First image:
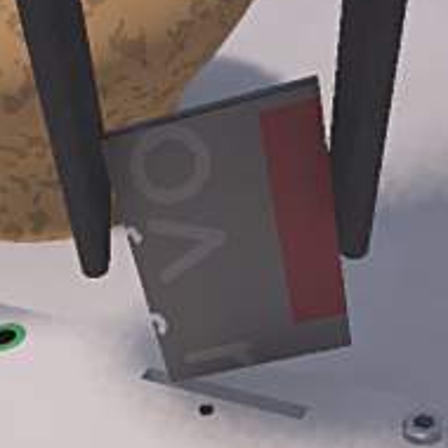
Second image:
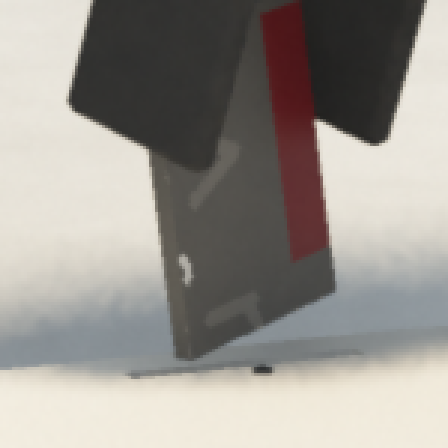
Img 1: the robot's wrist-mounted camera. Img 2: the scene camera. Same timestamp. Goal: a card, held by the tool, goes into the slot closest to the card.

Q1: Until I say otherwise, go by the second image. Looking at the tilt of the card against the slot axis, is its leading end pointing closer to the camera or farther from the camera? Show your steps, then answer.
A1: Leading end at (258, 325)
20 mm back along its center line: (232, 129)
If it were straight, that would be at (255, 125)
The difference has a component of 1.7 px closer to the camera
At about 1.64 px/mm, that's 1.7 / 1.64 = 1.0 mm
Its tail end leans asin(1.0 / 20) = 3° that way, so its leading end points farther from the camera
=> farther
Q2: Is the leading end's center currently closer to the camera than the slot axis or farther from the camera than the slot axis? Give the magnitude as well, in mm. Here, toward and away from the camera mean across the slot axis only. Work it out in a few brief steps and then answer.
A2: The second image: leading end at (258, 325), slot at (245, 363)
The first image: leading end at (259, 361), slot at (221, 392)
Let g be the gap along the axis, d the offset away from the second image's camera, and s the offset to the right in the second image
s ≈ 1.3 mm
In the second image it looks 3.8 mm out along the axis: 0.97 g + 0.23 d = 3.8
In the first image it looks 5.4 mm across the axis (right is positive): 0.83 d + 0.56 s = 5.4
Solving: g = 2.6 mm, d = 5.6 mm
=> 5.6 mm farther
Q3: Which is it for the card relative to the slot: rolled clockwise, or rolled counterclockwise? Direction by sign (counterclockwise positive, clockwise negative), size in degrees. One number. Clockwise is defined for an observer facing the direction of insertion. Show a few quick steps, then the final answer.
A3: Across its leading end, its midline runs from (249, 324) to (266, 325)
Matched to the slot, that would run from (254, 322) to (262, 327)
So it's rolled about 30° counterclockwise
=> 30
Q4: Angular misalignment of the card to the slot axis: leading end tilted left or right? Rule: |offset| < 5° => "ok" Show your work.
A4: Leading end at (258, 325)
20 mm back along its center line: (232, 129)
If it were straight, that would be at (255, 125)
The difference has a component of 22.8 px left
At about 10.13 px/mm, that's 22.8 / 10.13 = 2.3 mm
Its tail end leans asin(2.3 / 20) = 7° that way, so its leading end points right
=> right
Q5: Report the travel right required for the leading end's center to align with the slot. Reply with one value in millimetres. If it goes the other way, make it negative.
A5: -1.3
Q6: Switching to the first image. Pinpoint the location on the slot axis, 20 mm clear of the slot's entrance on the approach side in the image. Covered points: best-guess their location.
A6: (204, 253)
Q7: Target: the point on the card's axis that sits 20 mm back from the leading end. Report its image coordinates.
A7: (228, 215)
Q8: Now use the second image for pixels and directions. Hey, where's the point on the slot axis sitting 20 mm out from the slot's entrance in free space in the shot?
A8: (243, 161)
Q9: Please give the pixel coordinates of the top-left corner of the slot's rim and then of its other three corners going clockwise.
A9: (123, 373), (354, 348), (365, 354), (133, 379)
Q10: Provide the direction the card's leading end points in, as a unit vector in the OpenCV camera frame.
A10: [0.13, 0.98, 0.13]
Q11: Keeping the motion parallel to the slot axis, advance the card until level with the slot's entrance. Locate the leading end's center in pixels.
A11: (258, 350)
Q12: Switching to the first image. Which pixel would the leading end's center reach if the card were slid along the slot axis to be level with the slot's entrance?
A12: (260, 376)
